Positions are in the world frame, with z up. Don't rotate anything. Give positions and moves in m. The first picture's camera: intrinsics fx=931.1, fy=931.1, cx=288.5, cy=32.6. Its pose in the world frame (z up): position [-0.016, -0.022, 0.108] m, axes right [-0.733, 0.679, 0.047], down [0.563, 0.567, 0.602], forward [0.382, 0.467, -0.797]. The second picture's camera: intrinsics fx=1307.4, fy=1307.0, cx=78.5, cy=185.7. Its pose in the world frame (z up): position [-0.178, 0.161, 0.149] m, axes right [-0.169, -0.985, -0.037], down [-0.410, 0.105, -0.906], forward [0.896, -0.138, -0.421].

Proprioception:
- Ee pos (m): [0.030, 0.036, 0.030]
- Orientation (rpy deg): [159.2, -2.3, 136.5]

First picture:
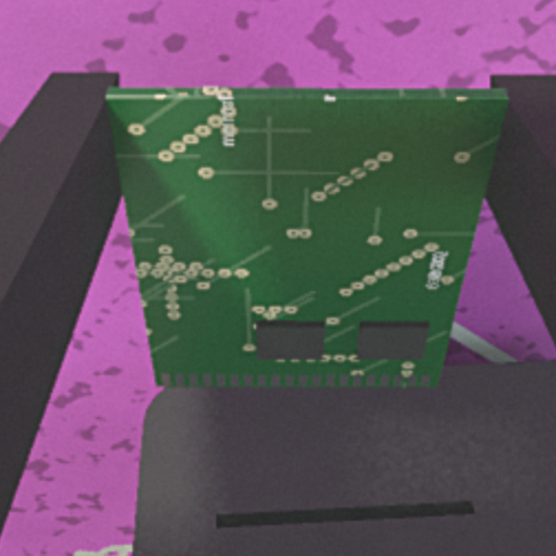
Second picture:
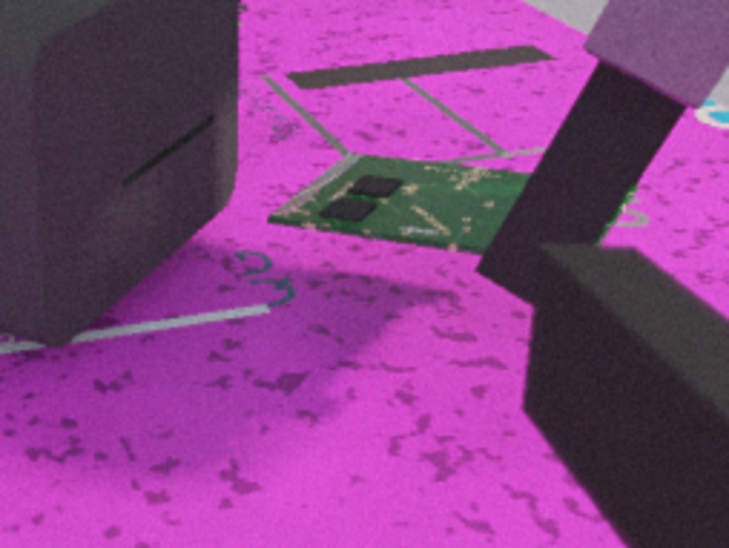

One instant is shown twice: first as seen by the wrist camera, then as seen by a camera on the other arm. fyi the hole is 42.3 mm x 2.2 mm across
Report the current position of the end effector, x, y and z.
[0.030, 0.036, 0.030]

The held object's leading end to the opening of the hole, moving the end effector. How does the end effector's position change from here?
[0.015, 0.027, 0.005]
